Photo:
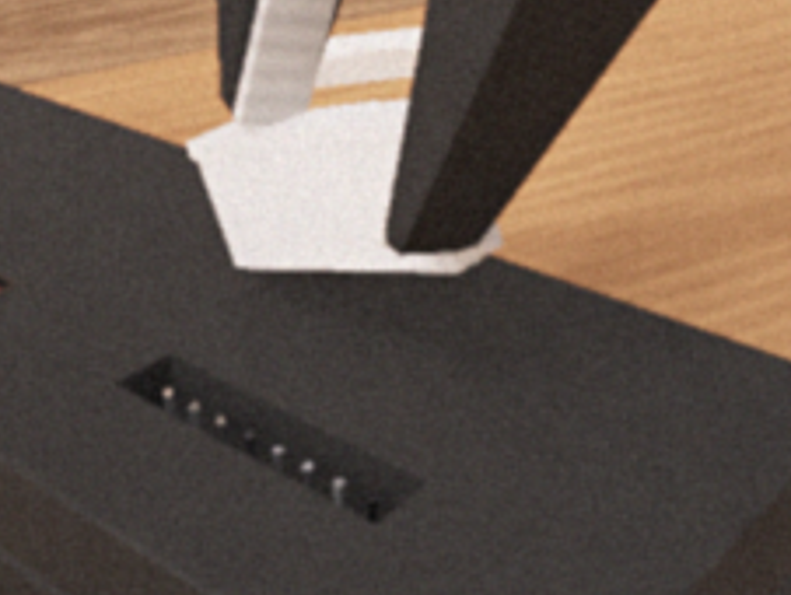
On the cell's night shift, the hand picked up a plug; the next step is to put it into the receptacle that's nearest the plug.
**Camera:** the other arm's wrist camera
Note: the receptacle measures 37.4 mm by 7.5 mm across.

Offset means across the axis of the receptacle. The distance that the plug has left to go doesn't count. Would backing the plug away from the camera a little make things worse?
Yes
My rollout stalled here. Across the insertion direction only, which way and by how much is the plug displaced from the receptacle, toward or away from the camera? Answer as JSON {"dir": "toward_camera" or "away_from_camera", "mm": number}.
{"dir": "away_from_camera", "mm": 14}
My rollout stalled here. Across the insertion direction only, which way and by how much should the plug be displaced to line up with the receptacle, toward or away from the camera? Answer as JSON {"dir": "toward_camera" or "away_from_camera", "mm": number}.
{"dir": "toward_camera", "mm": 14}
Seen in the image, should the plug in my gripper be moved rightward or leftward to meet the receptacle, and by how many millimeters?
Leftward, 12 mm
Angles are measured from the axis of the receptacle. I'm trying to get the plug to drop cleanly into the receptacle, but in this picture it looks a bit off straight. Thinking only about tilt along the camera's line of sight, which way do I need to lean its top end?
Toward the camera
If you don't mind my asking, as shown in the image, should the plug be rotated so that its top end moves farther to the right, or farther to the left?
Its top end should move 14° farther to the right.
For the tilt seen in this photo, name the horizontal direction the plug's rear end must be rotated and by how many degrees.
Right, 14°
